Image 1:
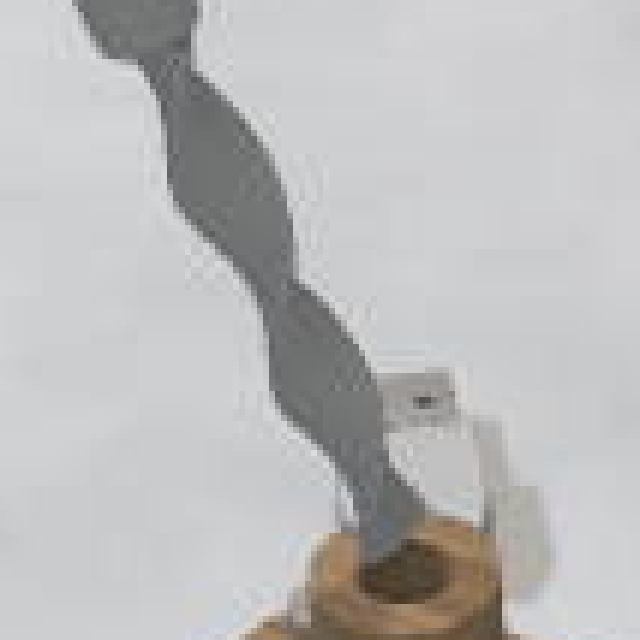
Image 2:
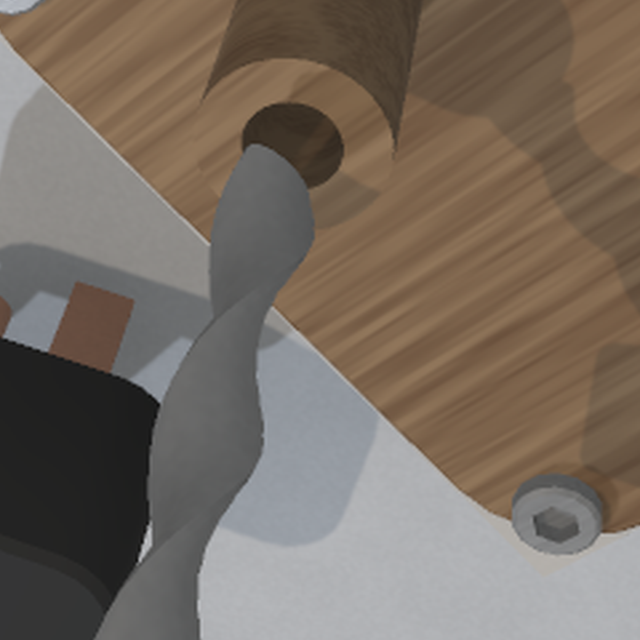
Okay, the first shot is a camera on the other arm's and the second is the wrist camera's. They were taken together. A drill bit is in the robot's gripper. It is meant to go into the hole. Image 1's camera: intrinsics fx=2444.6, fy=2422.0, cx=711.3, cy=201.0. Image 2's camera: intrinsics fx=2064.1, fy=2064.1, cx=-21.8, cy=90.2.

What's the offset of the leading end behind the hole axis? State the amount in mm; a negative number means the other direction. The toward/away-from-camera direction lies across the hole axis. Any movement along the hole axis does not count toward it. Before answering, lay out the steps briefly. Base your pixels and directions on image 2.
Image 2: leading end at (277, 176), hole at (292, 146)
Image 1: leading end at (394, 533), hole at (404, 571)
Let g be the gap along the axis, d the offset away from image 2's camera, and s the offset to the right in image 2
s ≈ -0.4 mm
In image 2 it looks 1.9 mm out along the axis: 0.53 g + 0.85 d = 1.9
In image 1 it looks 2.4 mm out along the axis: 0.77 g - 0.64 s = 2.4
Solving: g = 2.8 mm, d = 0.5 mm
Answer: 0.5
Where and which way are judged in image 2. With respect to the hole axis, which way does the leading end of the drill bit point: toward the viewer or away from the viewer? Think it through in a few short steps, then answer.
If it were straight, the drill bit would be seen about 33° from end-on
It's seen about 50° from end-on
Its back end leans 50 - 33 = 17° away from the viewer, so its leading end points toward the viewer
Answer: Toward
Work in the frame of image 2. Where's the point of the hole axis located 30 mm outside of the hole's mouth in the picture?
(206, 469)
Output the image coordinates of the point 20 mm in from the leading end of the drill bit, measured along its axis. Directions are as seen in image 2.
(202, 459)
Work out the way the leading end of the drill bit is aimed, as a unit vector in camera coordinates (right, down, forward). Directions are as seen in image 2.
[0.29, -0.72, 0.64]
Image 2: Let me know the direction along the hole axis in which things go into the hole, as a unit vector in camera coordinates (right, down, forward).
[0.26, -0.49, 0.83]
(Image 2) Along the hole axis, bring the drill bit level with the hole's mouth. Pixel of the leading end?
(284, 151)
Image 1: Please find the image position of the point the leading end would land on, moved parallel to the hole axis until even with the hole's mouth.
(396, 568)
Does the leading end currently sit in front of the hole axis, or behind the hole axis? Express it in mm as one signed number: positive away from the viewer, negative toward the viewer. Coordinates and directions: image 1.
0.4
